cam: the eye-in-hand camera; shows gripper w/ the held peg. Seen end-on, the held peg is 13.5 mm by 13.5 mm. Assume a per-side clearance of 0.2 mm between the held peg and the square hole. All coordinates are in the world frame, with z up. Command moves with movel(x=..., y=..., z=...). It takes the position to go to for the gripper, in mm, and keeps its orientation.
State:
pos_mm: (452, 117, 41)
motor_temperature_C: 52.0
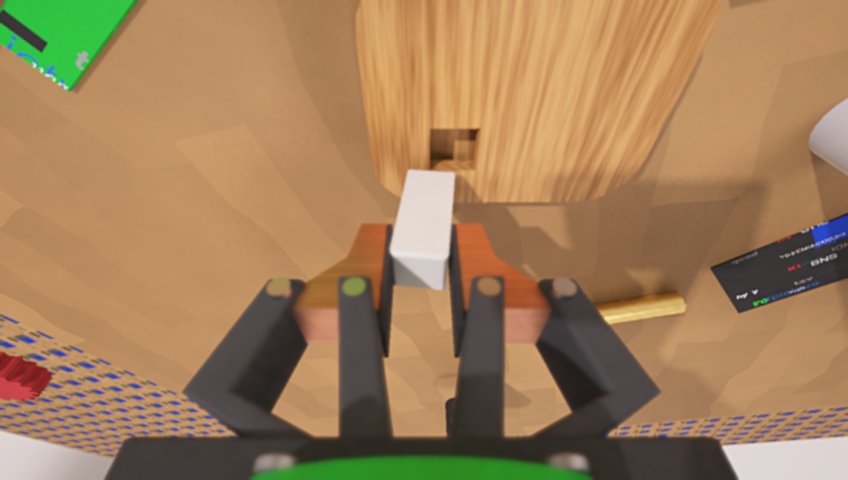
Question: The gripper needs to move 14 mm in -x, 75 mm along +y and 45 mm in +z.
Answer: movel(x=438, y=192, z=86)
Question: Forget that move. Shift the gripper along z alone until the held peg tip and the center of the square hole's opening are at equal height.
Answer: movel(x=452, y=117, z=39)
